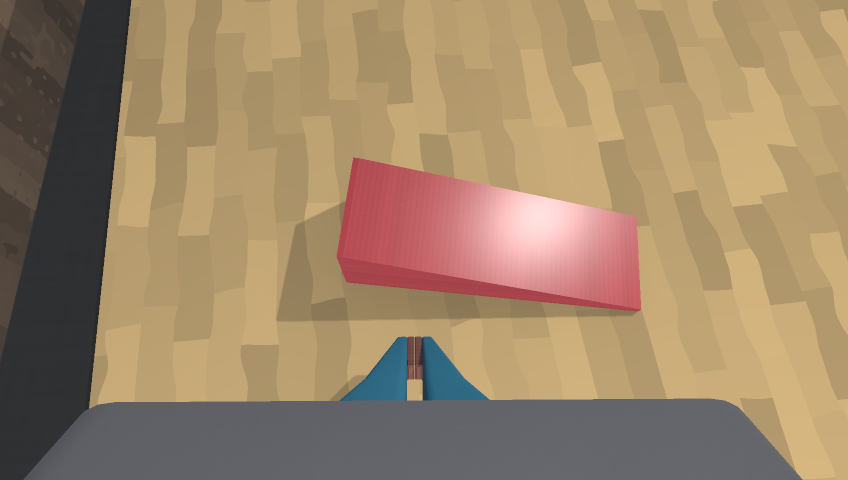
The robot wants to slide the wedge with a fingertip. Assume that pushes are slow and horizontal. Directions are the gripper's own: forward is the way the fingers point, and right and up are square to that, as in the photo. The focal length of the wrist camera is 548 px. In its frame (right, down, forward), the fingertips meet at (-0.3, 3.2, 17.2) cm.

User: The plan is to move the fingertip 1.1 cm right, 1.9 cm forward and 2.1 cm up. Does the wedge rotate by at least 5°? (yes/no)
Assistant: no

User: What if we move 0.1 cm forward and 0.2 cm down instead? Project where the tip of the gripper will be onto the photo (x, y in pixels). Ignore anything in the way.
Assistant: (414, 345)

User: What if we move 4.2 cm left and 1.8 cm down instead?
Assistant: (285, 391)

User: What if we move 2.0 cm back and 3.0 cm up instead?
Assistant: (414, 282)
